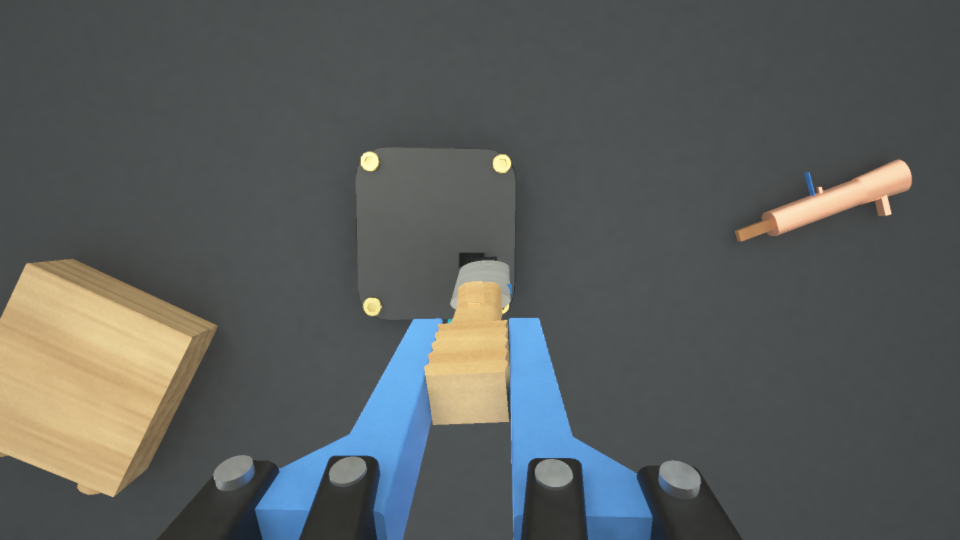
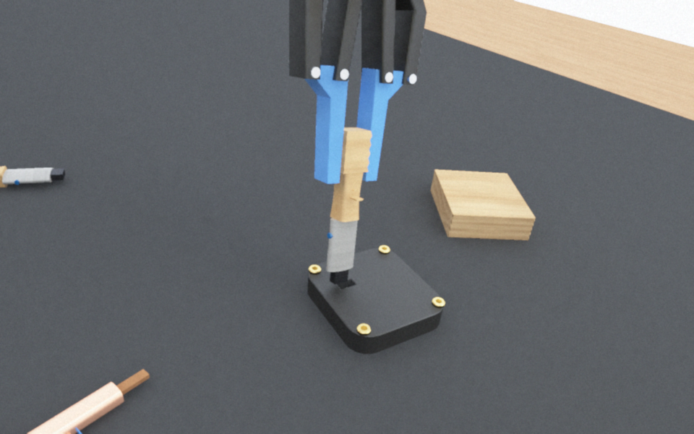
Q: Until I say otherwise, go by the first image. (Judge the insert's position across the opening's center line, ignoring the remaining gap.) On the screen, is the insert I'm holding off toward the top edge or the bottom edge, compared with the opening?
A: bottom
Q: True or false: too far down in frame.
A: True
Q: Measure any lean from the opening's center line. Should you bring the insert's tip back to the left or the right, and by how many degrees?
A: The left, 8°
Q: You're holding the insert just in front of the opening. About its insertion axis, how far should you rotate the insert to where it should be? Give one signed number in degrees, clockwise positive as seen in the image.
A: +6°
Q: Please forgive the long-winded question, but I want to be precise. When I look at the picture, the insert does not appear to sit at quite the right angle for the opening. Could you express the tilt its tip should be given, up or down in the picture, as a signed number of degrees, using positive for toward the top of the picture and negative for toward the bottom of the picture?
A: -13°
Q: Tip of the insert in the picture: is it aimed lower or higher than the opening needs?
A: higher
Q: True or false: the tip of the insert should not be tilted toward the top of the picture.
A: True
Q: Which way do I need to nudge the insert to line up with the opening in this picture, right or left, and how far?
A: Left, 4 mm
